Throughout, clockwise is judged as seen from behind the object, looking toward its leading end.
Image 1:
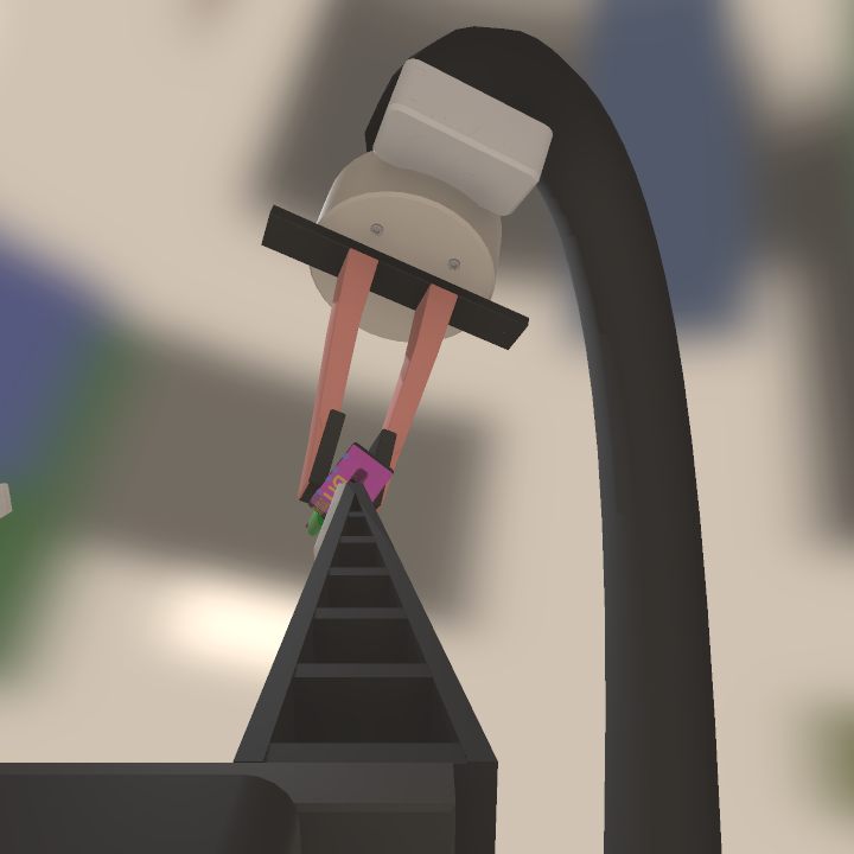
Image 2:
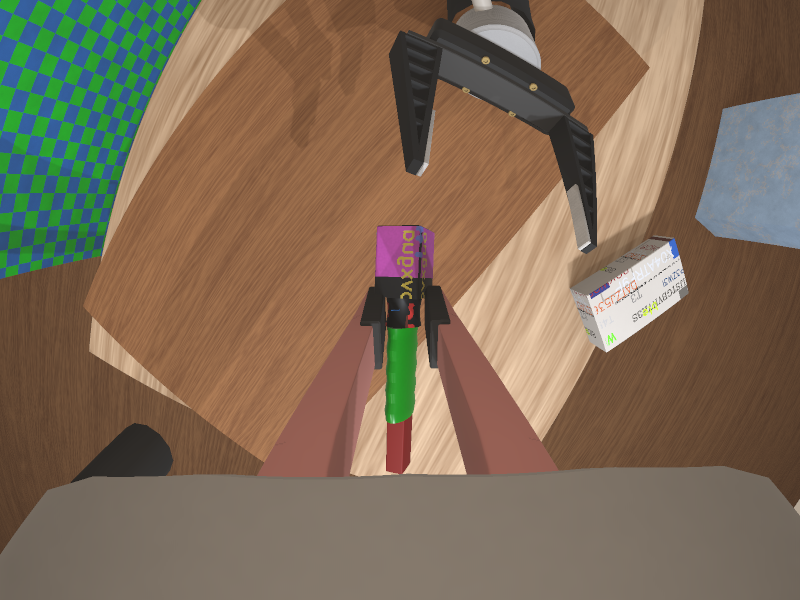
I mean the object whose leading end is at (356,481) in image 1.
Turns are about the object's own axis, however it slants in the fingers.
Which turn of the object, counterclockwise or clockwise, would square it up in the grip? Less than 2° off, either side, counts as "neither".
Clockwise
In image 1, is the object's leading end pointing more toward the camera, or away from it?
Toward
